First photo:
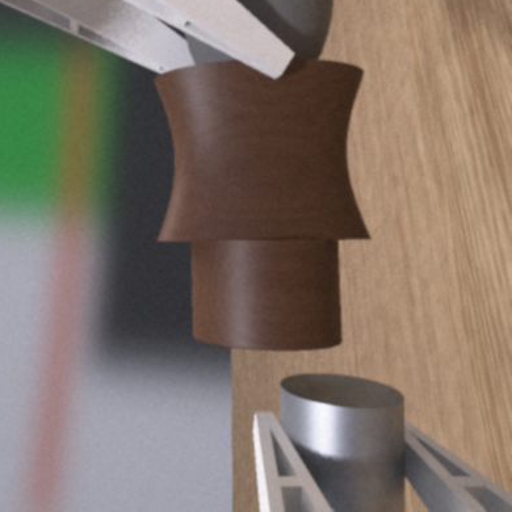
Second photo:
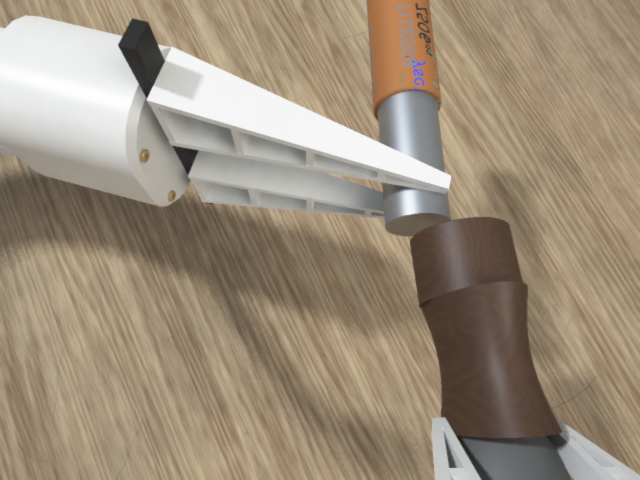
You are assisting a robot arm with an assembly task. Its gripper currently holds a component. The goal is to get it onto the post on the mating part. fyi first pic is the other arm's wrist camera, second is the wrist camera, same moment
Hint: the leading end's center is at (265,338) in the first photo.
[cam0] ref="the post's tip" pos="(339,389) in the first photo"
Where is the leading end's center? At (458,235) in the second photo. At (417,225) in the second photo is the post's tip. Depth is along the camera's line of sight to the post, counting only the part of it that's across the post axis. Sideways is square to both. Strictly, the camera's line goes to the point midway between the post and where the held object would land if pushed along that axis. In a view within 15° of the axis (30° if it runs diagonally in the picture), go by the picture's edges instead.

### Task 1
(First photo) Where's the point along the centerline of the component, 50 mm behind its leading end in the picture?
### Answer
(258,131)

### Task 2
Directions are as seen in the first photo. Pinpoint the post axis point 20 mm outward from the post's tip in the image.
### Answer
(339,298)

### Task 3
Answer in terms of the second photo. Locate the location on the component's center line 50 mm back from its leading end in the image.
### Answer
(486,383)

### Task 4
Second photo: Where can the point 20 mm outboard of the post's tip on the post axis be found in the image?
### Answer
(422,275)

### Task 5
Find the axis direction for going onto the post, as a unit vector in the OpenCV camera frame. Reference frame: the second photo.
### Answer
[-0.01, -0.95, 0.32]

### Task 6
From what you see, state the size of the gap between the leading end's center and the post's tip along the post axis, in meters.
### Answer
0.009 m

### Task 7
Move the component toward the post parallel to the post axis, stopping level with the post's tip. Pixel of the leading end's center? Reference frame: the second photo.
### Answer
(455,212)

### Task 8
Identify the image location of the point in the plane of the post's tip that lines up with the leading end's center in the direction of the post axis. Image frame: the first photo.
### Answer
(265,375)

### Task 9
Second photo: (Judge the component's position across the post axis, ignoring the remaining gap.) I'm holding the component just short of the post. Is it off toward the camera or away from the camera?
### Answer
It's off toward the camera.

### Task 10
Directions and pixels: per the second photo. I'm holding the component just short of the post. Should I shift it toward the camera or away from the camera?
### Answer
I should shift it away from the camera.

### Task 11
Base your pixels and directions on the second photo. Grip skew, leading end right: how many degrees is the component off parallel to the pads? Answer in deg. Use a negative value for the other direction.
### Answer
-3
